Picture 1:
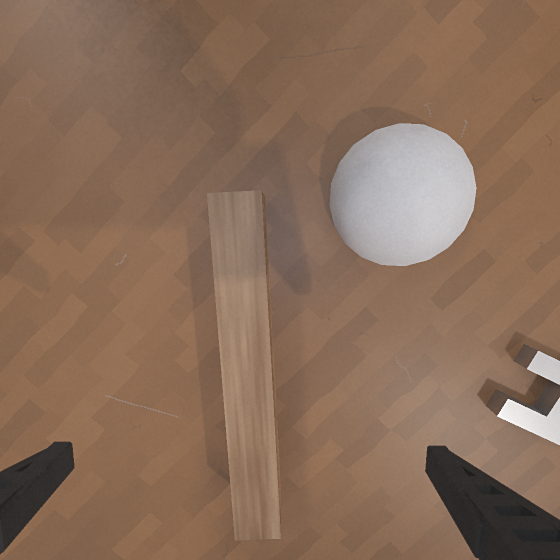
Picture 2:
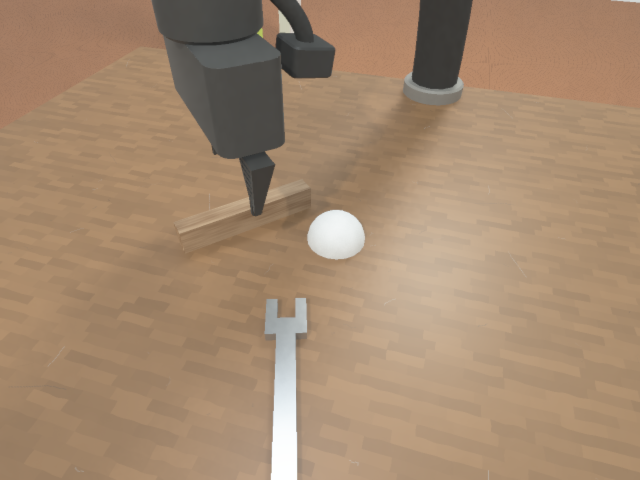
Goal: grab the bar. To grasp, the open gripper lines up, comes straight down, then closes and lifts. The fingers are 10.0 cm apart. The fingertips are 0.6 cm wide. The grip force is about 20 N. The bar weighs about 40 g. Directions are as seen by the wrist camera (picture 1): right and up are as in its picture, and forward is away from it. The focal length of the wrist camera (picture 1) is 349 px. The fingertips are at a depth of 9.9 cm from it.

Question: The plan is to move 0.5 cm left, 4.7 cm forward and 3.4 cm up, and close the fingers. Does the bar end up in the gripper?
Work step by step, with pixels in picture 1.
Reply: Open fingertips: [128, 318] and [367, 320]
Their height above the table: 0.7 cm
Way in: clear.
The fingers overlap it by 1.8 cm from their tips.
Width at the pads: 1.8 cm
Once gripped, the pads press on it head-on.
Weight: about 40 g
Center of mass: [250, 366], 1.9 cm horizontally from the middle of where it's gripped
The pads can hold that.
Answer: Yes
